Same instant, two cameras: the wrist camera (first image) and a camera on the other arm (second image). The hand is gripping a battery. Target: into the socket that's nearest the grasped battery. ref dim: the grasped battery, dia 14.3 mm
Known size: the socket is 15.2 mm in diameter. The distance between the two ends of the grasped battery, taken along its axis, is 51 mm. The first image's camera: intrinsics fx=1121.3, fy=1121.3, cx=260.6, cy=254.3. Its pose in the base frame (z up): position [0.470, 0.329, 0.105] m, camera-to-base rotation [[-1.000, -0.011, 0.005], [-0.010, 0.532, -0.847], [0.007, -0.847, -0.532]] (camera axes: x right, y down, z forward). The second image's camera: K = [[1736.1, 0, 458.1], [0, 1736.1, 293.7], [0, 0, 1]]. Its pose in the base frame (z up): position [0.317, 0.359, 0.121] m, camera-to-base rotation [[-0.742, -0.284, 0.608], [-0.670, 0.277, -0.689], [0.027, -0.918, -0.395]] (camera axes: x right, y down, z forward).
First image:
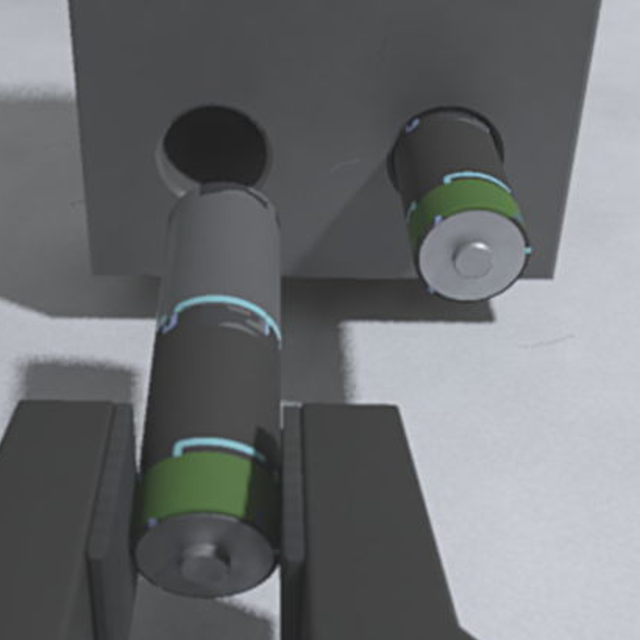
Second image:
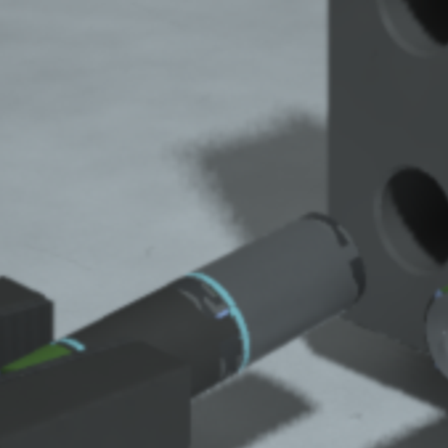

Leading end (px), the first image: [224, 225]
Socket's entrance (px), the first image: [214, 157]
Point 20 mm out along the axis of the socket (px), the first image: [206, 229]
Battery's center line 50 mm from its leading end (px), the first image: [204, 558]
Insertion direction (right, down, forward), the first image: [0.01, -0.53, 0.85]
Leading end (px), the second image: [330, 259]
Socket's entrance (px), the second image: [414, 220]
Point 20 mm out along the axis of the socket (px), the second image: [314, 257]
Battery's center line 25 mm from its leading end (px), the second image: [189, 335]
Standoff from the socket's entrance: 19 mm
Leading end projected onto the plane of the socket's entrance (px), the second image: [425, 224]
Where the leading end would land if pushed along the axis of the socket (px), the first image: [229, 157]

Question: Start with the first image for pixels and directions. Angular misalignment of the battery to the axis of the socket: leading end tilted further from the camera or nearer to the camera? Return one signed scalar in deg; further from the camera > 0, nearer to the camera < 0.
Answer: -7.8

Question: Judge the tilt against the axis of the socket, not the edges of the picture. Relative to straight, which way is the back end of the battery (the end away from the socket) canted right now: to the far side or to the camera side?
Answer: Far side

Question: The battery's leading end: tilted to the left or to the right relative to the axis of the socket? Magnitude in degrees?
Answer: Left, 0.7°
